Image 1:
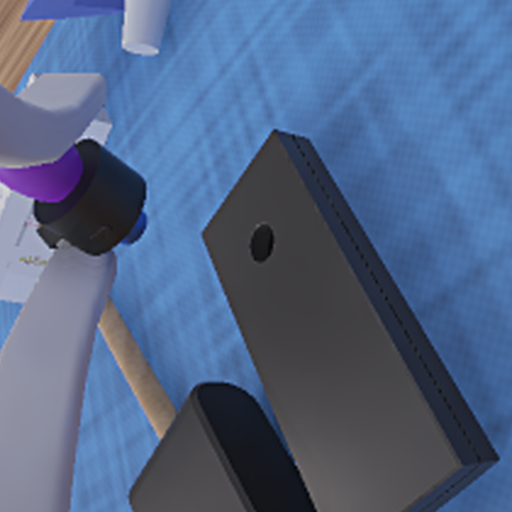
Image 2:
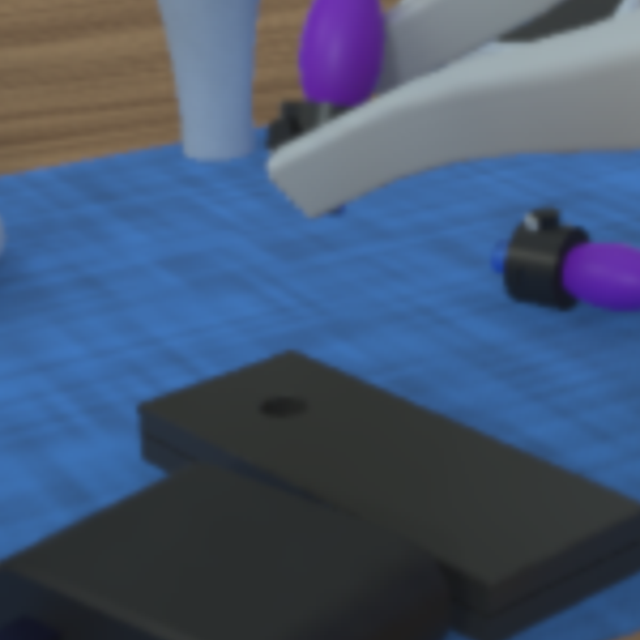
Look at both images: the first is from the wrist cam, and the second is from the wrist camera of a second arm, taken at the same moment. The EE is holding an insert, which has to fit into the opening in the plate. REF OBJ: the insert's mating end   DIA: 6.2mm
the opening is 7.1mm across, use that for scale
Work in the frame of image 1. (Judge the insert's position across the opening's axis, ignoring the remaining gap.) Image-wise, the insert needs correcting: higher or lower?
Higher

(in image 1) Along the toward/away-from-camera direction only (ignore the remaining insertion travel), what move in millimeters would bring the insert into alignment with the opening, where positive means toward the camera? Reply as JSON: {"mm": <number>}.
{"mm": -6.8}

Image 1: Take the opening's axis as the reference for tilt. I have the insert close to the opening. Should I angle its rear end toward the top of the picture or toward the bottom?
Bottom

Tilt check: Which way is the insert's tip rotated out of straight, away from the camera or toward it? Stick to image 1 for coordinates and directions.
The tip is rotated 7° away from the camera.
